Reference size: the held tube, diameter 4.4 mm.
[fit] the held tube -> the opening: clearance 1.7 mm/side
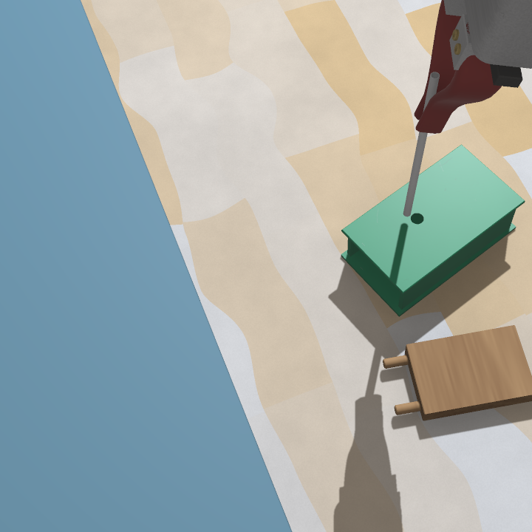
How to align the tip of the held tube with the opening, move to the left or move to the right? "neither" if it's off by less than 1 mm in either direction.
right
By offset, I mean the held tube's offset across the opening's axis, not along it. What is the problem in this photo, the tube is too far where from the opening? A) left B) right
A
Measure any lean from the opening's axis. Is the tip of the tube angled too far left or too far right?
Too far left
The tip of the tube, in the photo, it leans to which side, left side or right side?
left
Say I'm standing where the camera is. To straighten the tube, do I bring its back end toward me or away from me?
Toward
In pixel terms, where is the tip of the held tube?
[406, 213]
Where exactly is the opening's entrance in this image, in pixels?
[417, 218]
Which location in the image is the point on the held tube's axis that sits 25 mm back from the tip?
[412, 188]
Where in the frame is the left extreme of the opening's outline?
[410, 217]
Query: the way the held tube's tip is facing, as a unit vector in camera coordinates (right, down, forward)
[0.02, 0.53, 0.85]
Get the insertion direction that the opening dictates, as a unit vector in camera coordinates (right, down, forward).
[0.06, 0.48, 0.88]
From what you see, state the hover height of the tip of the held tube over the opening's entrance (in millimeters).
5.8
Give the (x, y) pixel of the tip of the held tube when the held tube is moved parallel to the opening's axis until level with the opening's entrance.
[406, 218]
